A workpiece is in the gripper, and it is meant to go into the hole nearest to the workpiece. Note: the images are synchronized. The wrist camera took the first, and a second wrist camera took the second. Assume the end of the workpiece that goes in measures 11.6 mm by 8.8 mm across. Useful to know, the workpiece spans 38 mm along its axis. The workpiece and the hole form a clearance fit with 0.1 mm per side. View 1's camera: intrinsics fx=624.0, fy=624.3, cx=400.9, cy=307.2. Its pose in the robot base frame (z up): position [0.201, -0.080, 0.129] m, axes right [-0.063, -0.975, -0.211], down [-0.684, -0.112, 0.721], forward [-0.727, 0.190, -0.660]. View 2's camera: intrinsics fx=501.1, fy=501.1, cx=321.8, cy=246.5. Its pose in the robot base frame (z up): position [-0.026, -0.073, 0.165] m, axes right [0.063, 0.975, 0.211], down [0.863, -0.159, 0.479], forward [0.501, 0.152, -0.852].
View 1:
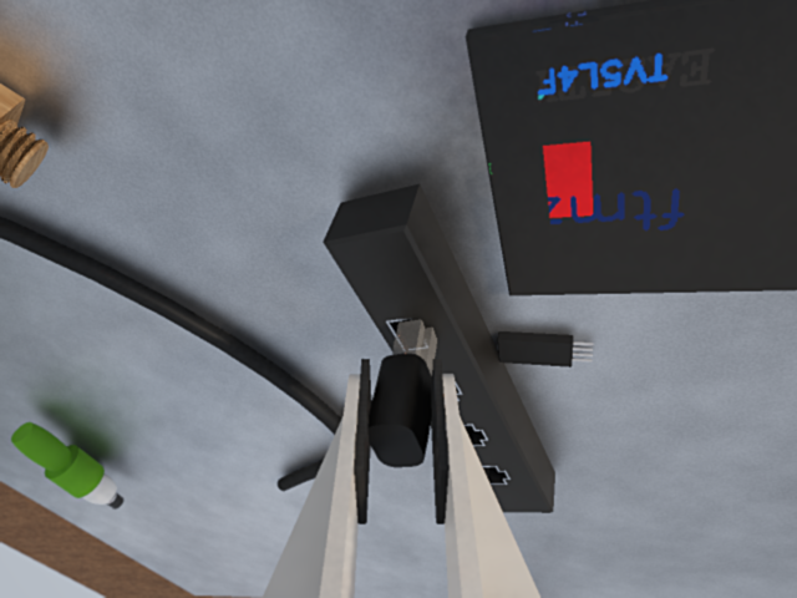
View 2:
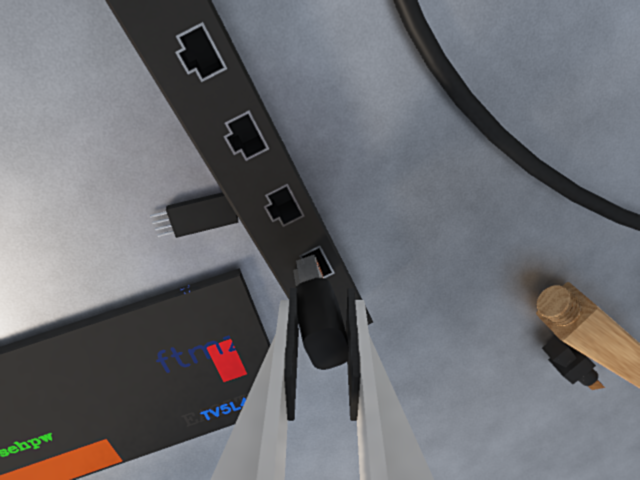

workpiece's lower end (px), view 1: [416, 335]
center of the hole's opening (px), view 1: [407, 334]
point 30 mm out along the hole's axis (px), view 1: [383, 424]
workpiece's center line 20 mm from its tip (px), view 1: [406, 389]
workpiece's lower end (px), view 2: [310, 269]
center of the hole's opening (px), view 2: [317, 264]
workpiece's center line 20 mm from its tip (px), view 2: [318, 307]
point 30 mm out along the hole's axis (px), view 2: [337, 315]
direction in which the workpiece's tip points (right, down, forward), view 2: [-0.15, -0.57, 0.81]
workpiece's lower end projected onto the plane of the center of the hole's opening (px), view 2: [309, 268]
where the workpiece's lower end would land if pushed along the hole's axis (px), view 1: [416, 333]
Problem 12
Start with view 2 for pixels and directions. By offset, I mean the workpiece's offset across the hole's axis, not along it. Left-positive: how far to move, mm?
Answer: -2.9 mm
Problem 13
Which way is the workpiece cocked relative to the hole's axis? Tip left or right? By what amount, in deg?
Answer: 5° right
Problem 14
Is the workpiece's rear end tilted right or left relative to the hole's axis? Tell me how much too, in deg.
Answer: 5° left
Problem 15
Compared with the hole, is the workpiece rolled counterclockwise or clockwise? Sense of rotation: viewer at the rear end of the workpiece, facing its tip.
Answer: clockwise
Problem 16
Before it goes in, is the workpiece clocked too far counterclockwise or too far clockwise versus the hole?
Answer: clockwise
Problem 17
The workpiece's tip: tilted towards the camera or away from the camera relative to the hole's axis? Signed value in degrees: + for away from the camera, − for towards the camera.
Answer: -5
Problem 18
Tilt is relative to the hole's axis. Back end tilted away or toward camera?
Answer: away
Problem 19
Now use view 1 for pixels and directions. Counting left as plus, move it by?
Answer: 2.4 mm
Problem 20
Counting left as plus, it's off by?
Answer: -2.4 mm
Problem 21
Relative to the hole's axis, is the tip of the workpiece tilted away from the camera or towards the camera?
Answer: away
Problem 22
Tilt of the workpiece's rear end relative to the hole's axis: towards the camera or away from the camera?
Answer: towards
